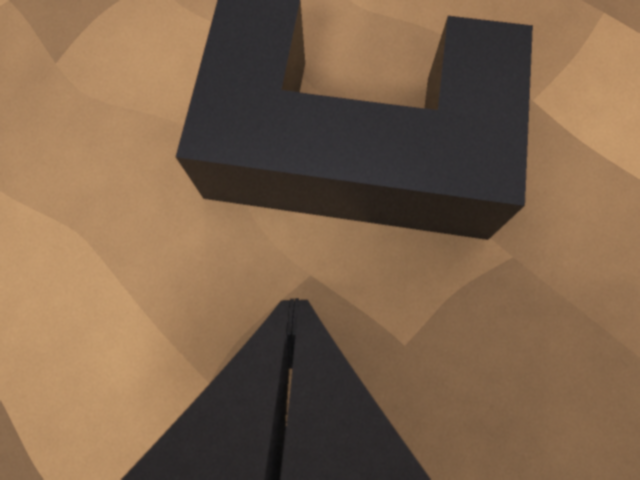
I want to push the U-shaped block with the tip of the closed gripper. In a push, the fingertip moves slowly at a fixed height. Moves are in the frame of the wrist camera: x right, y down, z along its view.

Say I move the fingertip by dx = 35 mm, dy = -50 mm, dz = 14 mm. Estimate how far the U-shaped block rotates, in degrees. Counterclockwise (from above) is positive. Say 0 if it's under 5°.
23
